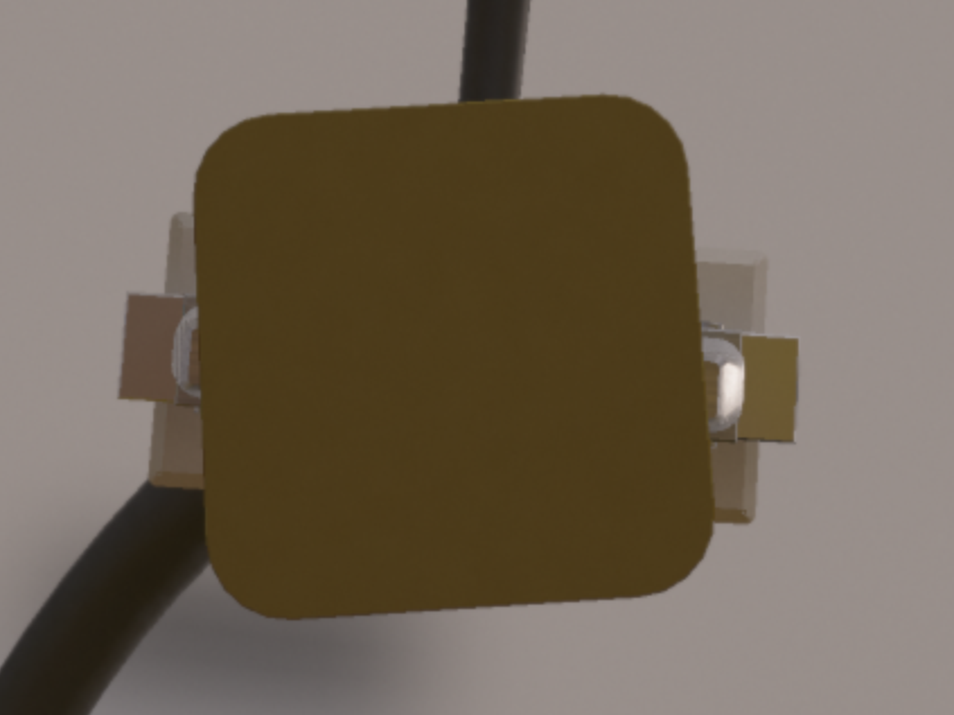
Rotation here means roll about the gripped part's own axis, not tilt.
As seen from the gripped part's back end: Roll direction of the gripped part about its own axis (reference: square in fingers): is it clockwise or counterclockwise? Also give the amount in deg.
7.3° clockwise

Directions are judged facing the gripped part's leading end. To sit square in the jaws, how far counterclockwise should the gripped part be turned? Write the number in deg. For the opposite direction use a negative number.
-7.3

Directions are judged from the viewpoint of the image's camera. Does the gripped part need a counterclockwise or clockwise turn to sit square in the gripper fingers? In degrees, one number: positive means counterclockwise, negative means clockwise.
-7.3
